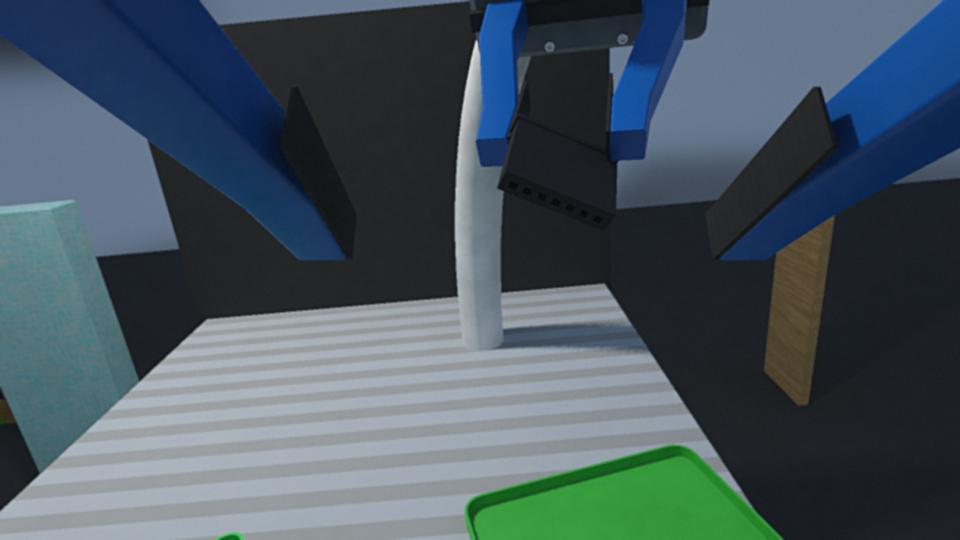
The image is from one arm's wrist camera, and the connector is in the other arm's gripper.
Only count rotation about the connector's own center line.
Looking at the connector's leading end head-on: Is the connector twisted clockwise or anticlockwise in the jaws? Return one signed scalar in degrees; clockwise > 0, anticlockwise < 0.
30
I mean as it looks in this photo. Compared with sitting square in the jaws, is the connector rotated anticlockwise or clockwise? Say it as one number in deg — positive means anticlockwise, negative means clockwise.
-30
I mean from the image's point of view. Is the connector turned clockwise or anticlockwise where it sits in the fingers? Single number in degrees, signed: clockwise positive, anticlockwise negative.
30
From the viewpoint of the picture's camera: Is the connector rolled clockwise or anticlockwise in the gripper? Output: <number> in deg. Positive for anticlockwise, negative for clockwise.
-30
